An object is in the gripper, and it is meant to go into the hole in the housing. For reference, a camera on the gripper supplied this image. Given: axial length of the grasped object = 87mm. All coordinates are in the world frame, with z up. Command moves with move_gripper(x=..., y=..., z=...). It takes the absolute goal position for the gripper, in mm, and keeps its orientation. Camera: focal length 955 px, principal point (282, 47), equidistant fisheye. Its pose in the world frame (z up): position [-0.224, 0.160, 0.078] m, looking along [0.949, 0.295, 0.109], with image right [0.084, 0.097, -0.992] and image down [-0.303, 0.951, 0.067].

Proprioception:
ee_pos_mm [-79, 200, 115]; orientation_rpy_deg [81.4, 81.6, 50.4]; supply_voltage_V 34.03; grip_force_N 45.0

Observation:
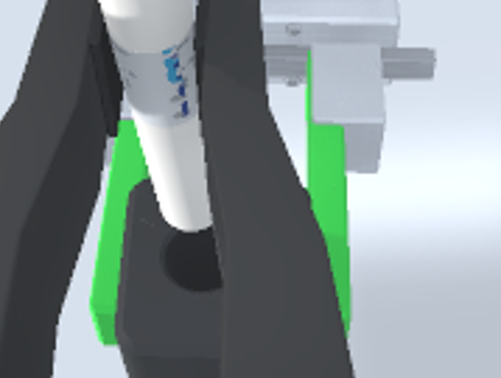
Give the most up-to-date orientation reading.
[81.4, 81.6, 50.4]

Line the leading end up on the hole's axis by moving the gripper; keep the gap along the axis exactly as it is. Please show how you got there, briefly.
Now at [-79, 200, 115]
Move by [-5, 3, -2]
x: -79 - 5 = -84
y: 200 + 3 = 203
z: 115 - 2 = 113
So: move_gripper(x=-84, y=203, z=113)
